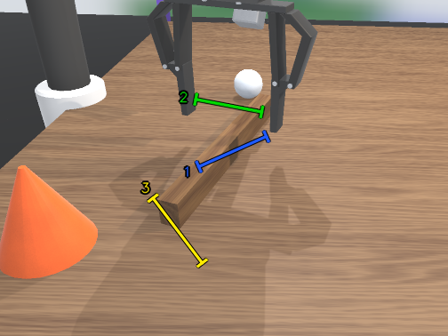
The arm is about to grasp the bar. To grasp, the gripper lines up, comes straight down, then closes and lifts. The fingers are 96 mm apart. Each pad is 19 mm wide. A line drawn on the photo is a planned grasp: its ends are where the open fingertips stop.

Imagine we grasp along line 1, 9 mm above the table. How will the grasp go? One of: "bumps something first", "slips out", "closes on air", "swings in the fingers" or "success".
bumps something first
